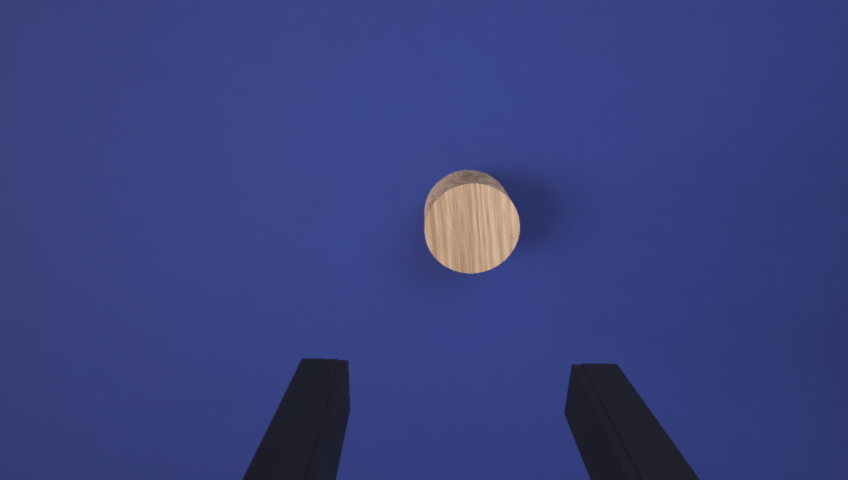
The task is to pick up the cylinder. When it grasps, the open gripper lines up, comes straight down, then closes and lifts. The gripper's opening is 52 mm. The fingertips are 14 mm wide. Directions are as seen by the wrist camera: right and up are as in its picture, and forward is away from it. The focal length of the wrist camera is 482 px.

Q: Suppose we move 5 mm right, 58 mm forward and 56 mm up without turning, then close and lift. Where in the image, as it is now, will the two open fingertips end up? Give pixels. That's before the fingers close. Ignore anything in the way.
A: [387, 180] and [532, 183]

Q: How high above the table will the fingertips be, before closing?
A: 7 mm

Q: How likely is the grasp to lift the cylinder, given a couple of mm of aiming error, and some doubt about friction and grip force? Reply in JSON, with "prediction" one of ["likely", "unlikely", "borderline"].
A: {"prediction": "borderline"}

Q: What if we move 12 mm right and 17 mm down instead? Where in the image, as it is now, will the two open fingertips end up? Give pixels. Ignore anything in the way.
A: [400, 457] and [618, 460]

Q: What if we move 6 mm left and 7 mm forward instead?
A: [330, 376] and [534, 379]

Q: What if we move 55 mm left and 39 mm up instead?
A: [117, 221] and [335, 226]

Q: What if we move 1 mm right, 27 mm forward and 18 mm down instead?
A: [366, 419] and [542, 422]
